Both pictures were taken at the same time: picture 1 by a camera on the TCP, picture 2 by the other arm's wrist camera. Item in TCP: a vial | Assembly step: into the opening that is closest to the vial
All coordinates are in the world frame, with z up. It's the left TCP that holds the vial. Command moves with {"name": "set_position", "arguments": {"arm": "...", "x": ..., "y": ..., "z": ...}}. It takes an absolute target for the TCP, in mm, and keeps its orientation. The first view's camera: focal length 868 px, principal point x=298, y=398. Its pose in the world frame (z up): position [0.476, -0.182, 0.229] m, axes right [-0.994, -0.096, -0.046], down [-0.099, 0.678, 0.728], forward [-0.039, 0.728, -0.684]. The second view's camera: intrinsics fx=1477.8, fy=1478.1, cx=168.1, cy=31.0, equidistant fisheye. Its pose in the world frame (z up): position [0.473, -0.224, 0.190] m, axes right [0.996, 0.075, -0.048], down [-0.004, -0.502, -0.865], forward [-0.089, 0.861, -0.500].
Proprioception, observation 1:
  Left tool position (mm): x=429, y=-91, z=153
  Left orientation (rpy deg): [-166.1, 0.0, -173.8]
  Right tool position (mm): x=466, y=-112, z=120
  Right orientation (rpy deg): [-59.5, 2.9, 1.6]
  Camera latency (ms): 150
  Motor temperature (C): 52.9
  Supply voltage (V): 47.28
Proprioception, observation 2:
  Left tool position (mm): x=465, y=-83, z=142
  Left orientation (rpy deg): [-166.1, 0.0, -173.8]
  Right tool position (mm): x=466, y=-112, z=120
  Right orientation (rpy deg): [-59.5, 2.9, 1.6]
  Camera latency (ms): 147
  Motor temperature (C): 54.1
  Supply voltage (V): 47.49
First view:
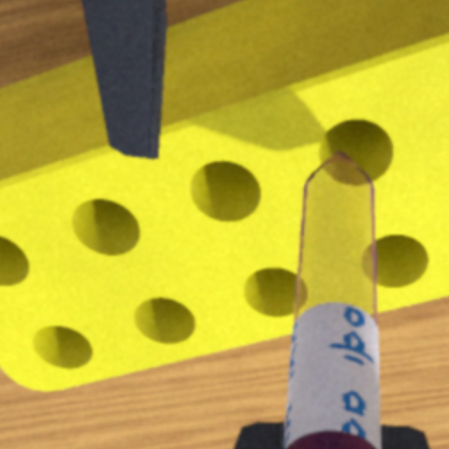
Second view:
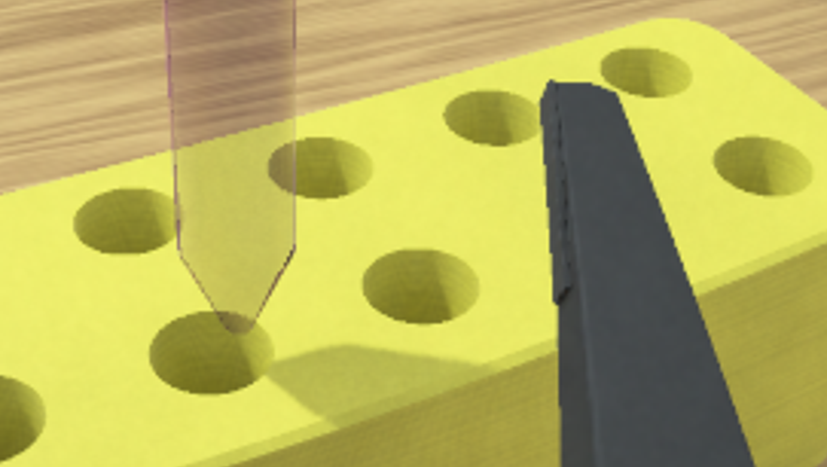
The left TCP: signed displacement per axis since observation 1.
x=36, y=8, z=-11

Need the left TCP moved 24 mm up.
{"name": "set_position", "arguments": {"arm": "left", "x": 465, "y": -83, "z": 166}}
